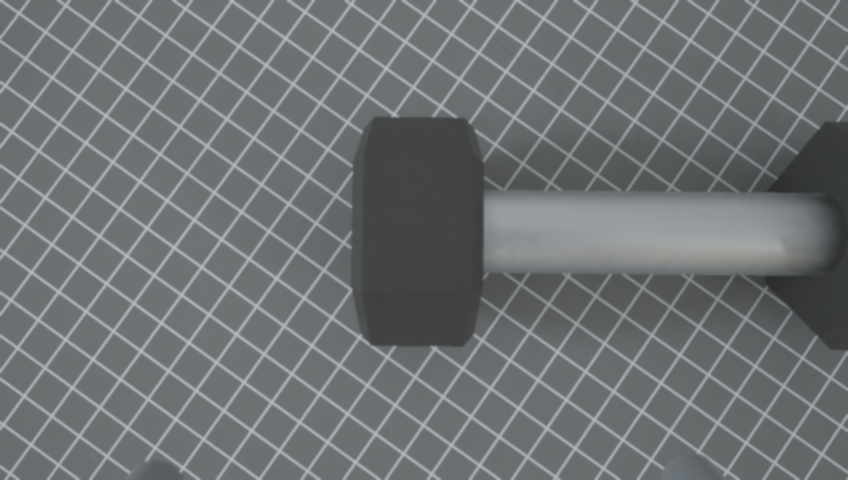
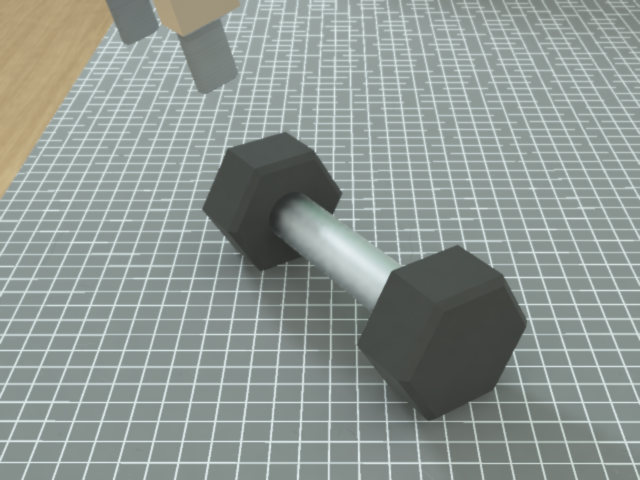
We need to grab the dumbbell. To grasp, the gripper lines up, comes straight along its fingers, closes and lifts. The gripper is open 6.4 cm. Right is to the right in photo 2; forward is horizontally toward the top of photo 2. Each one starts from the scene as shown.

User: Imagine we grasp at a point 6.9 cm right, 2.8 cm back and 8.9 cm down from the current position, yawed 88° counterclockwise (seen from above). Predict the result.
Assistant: It's held firmly, and lifts cleanly.

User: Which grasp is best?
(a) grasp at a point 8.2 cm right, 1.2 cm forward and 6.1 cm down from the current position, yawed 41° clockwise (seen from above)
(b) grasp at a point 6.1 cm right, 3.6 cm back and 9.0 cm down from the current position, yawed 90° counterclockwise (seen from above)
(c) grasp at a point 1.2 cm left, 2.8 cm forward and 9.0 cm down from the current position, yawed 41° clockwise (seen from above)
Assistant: (b)

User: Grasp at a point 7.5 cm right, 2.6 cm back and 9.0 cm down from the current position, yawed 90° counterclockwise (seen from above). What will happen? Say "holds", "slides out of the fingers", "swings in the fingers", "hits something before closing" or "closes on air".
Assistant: holds

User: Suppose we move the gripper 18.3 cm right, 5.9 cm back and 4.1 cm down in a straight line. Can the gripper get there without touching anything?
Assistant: Yes

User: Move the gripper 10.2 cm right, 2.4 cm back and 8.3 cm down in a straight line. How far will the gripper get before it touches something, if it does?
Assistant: About 13.2 cm
